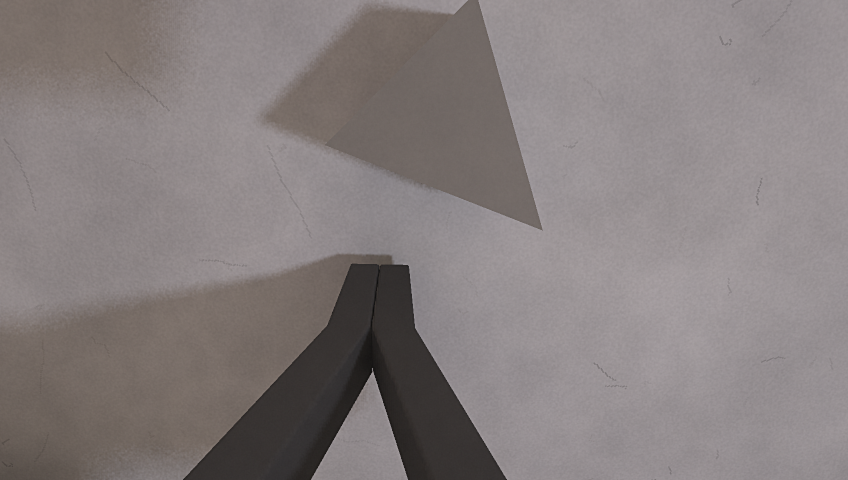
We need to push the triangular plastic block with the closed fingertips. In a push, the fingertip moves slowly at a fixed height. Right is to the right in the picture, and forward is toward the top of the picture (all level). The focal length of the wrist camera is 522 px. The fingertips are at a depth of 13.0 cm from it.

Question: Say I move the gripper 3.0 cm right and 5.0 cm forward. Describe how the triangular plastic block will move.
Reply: It slides, and turns counterclockwise by about 50° (seen from above).

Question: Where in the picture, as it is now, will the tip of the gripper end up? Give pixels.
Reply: (510, 79)

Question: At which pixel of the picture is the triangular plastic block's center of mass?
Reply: (445, 119)

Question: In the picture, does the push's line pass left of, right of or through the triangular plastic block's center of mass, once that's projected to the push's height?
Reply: Right of it

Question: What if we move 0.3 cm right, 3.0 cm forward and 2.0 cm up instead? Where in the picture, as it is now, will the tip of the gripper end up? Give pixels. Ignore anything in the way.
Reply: (385, 185)
